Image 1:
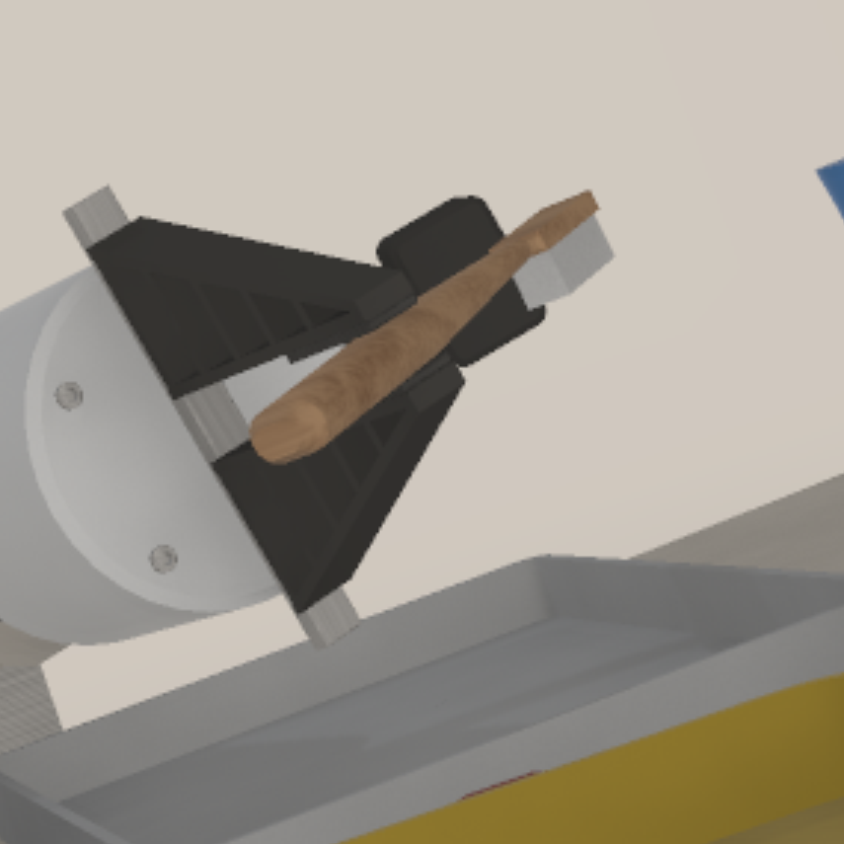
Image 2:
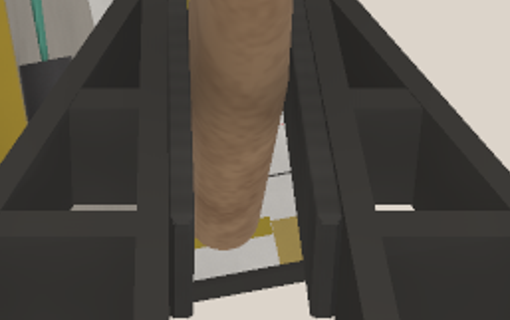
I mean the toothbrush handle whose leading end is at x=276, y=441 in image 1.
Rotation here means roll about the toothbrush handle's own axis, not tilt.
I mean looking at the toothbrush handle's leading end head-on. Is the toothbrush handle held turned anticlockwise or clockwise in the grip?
clockwise
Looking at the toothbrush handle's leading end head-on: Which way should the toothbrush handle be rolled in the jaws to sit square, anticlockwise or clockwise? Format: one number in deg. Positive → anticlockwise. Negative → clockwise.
4.5
